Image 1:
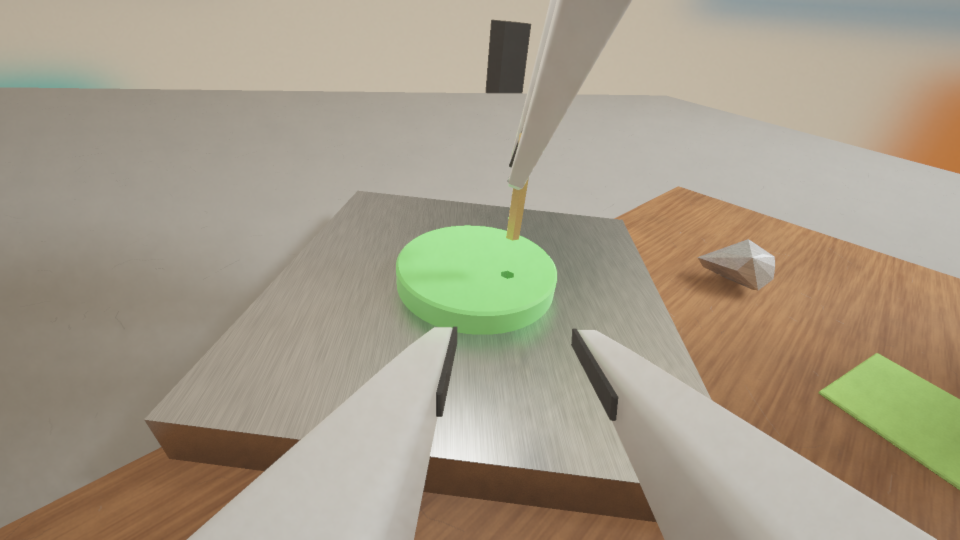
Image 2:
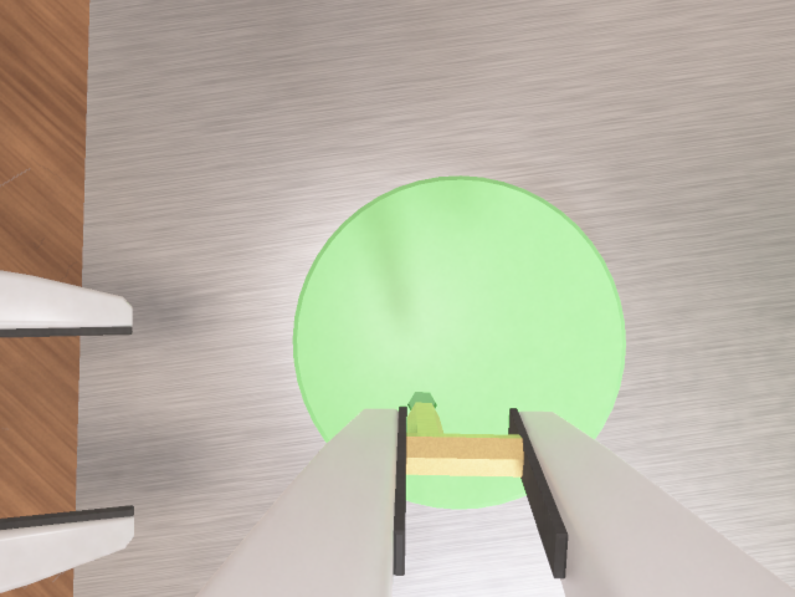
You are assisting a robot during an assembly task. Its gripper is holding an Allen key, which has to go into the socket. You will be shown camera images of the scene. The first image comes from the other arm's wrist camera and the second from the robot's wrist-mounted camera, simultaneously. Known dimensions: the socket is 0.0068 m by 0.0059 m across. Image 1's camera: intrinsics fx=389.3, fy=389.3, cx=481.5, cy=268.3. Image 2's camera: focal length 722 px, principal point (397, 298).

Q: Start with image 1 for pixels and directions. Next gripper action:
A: It's lined up and straight, so slide it straight in.
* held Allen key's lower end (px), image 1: (512, 237)
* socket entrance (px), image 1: (507, 274)
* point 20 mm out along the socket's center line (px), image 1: (512, 236)
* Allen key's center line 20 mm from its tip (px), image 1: (518, 194)
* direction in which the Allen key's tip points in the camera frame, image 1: [-0.09, 0.83, 0.55]
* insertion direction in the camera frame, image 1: [-0.08, 0.83, 0.55]
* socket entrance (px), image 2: (422, 405)
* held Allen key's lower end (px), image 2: (423, 416)
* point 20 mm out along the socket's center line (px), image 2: (424, 416)
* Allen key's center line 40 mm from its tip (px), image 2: (428, 455)
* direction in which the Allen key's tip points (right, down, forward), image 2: [0.02, 0.02, 1.00]
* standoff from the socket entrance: 20 mm
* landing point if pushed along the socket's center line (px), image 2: (421, 404)
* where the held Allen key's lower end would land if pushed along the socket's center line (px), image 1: (507, 274)
